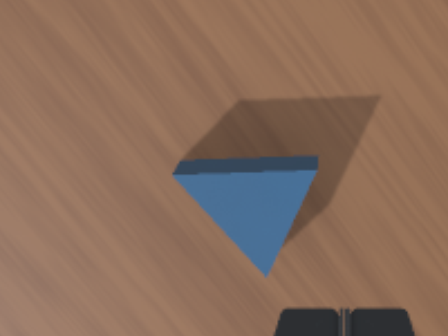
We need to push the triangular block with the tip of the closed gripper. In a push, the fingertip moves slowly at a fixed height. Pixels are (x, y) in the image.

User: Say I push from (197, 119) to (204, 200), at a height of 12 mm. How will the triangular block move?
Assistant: It slides, and turns counterclockwise by about 35° (seen from above).
